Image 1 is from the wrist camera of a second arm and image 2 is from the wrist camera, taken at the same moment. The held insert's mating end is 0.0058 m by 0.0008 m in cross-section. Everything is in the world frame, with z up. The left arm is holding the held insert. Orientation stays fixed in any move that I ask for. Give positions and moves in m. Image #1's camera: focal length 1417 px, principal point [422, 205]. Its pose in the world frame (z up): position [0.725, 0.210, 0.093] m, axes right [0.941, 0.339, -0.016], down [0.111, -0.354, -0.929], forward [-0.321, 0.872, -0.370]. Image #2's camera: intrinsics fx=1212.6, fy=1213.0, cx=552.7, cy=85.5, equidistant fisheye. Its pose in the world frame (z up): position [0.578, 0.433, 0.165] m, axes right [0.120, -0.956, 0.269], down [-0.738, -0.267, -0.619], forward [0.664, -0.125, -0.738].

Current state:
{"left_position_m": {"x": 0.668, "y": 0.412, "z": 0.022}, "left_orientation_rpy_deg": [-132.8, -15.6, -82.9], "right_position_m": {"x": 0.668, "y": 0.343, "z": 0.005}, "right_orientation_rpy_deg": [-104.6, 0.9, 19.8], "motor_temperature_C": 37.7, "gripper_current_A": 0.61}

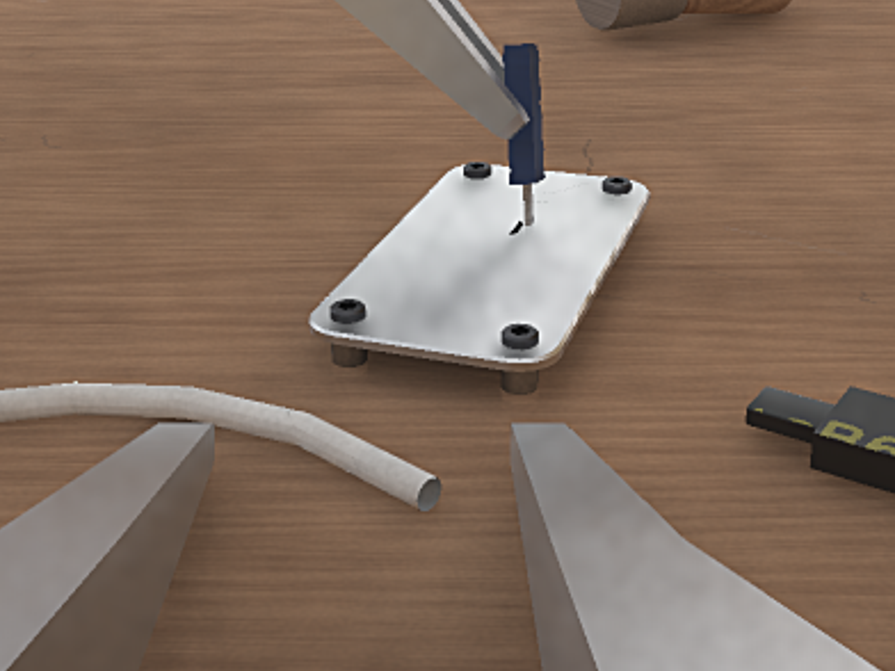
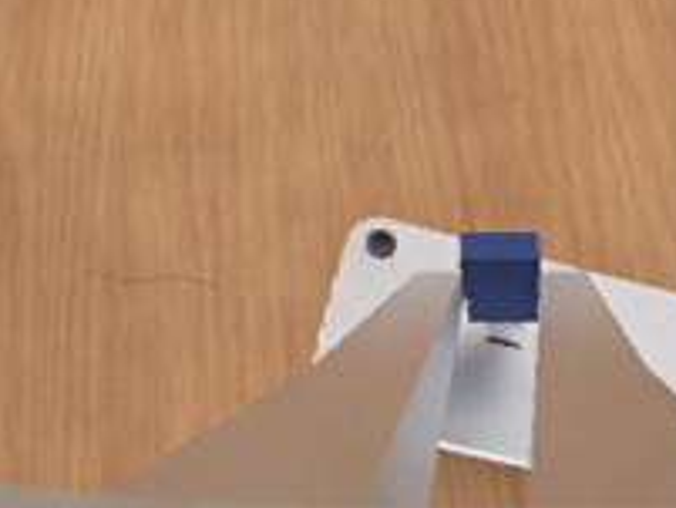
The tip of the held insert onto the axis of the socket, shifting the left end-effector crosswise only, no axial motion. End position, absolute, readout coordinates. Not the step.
{"x": 0.666, "y": 0.412, "z": 0.022}
